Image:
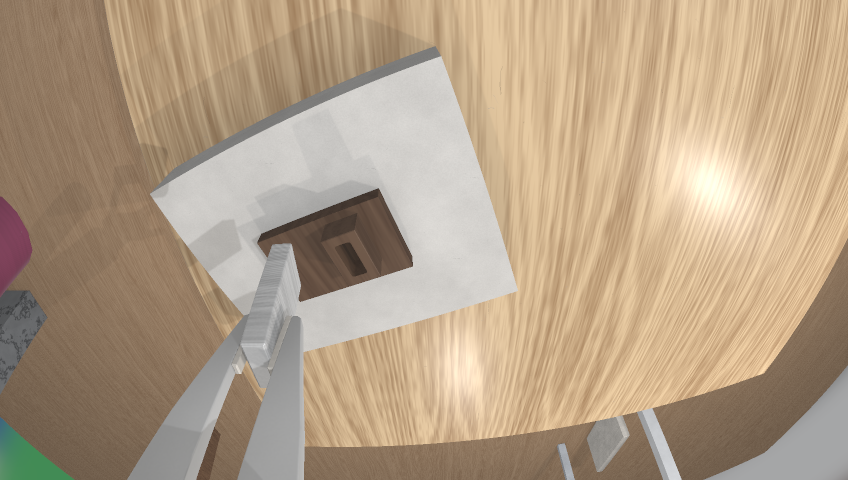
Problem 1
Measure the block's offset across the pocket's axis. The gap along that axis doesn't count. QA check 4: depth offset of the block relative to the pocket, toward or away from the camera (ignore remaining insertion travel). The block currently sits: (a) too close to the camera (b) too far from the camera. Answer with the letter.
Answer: a
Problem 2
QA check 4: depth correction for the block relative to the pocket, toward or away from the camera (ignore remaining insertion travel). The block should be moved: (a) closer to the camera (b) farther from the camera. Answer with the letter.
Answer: b
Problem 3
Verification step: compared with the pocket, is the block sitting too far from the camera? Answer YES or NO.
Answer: NO
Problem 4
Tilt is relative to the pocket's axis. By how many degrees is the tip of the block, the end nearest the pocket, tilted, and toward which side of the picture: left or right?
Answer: 2° to the left
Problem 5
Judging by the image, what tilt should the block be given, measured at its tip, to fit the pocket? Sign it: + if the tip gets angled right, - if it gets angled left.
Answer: 2°
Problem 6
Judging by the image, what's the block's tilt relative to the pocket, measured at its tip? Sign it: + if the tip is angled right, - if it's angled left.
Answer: -2°
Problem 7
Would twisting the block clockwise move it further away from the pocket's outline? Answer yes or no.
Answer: Yes
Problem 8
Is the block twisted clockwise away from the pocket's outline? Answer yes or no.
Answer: Yes
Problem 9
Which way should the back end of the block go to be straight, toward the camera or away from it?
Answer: Away from the camera, by 3°.
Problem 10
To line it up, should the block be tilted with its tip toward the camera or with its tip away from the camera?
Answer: Tilt it 3° with its tip toward the camera.
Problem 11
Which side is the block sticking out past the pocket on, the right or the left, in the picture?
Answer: left
